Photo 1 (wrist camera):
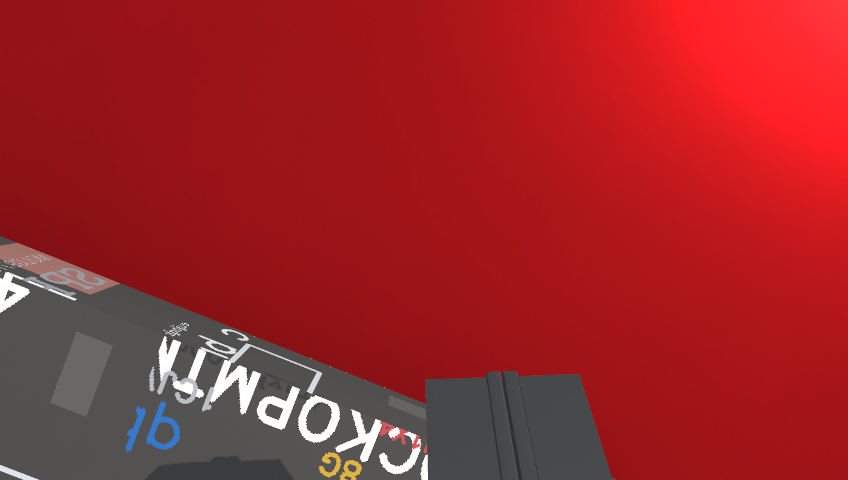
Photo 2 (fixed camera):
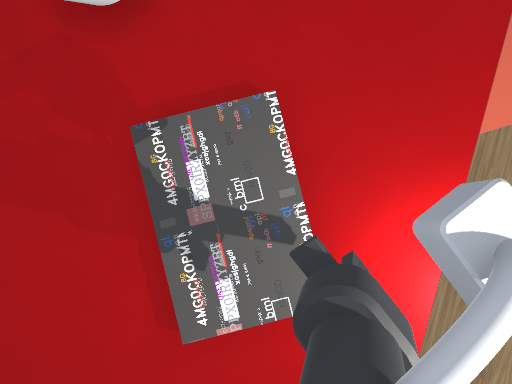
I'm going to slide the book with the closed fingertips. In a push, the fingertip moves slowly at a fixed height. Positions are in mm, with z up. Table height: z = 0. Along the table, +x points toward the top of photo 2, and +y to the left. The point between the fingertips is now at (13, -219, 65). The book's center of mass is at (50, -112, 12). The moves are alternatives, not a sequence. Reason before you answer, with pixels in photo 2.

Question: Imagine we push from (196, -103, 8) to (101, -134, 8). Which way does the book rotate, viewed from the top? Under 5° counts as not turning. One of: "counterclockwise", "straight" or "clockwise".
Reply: Center of mass: (230, 215)
Path: (221, 70) to (252, 163)
Looking along the push, its line passes 37 mm left of the center of mass.
Pushing on the left turns it clockwise.
Answer: clockwise

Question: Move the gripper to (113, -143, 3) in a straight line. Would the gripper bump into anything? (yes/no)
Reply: Path of the gripper's tip: (355, 263) to (261, 152)
Height above the table: 65 mm to 3 mm
After 90 mm, a finger hits the book at (285, 189).
Answer: yes

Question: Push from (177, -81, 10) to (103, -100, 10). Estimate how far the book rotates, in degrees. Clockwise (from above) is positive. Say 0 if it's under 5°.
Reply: Center of mass: (230, 215)
Path: (200, 87) to (218, 161)
Looking along the push, its line passes 2 mm left of the center of mass.
That leaves almost no lever to turn it.
Answer: 0

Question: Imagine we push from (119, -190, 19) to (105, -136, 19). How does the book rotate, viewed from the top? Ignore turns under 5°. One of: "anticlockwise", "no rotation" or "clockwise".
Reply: Center of mass: (230, 215)
Path: (309, 144) to (255, 158)
Looking along the push, its line passes 48 mm right of the center of mass.
Pushing on the right turns it counterclockwise.
Answer: anticlockwise

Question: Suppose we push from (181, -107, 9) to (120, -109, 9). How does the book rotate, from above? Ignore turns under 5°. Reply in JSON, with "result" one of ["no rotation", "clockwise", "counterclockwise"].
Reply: Center of mass: (230, 215)
Path: (225, 84) to (228, 145)
The line of the push goes through the center of mass.
That leaves almost no lever to turn it.
Answer: {"result": "no rotation"}

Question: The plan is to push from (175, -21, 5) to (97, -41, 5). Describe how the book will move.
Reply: Center of mass: (230, 215)
Path: (142, 91) to (160, 168)
Looking along the push, its line passes 57 mm right of the center of mass.
Pushing on the right turns it counterclockwise.
Answer: It slides, and turns counterclockwise by about 15° (seen from above).
